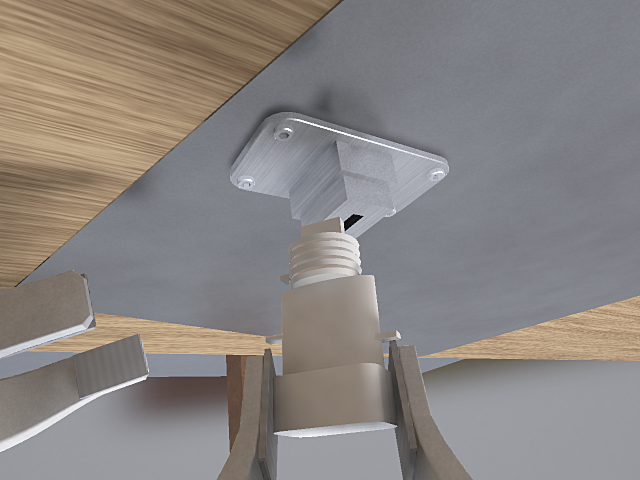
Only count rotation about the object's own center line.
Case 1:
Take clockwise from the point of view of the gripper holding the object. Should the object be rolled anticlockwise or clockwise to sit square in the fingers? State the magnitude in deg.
clockwise, 22 degrees
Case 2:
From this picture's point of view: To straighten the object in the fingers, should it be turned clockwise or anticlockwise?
clockwise
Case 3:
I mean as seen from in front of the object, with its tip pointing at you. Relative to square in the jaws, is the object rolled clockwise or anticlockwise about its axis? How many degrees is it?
clockwise, 22 degrees
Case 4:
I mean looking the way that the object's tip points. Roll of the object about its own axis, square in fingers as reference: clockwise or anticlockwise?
anticlockwise
